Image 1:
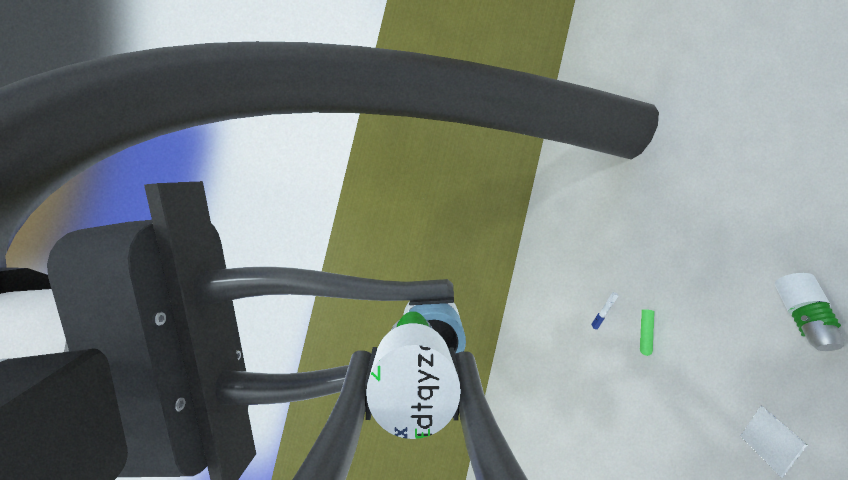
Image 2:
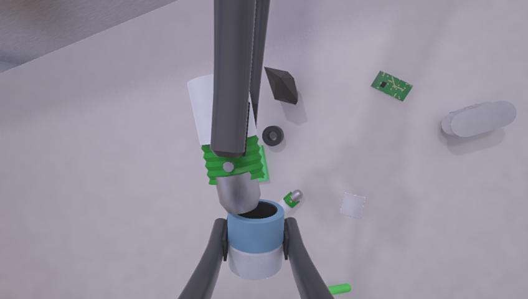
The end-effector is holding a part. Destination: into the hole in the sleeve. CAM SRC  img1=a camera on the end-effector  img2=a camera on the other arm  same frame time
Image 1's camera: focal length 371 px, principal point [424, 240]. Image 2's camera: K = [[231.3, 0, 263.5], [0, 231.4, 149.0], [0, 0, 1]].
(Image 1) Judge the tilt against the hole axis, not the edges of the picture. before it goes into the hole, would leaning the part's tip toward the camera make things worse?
no
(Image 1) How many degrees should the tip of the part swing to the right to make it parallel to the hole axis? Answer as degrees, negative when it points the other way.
1
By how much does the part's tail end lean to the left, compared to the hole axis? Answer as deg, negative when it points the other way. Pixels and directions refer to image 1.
-1
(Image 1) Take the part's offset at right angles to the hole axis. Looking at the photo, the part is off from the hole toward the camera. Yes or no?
Yes
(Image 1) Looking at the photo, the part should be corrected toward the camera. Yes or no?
No
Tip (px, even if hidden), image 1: [412, 336]
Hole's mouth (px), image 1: [433, 342]
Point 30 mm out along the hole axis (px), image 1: [439, 392]
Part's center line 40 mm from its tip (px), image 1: [413, 380]
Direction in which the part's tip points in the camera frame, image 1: [-0.04, 0.00, 1.00]
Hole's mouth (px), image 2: [256, 209]
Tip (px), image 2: [242, 207]
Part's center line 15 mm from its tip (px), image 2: [234, 168]
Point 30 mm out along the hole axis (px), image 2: [256, 135]
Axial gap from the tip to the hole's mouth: 4 mm
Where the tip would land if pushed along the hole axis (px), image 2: [242, 217]
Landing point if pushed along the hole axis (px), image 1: [412, 331]
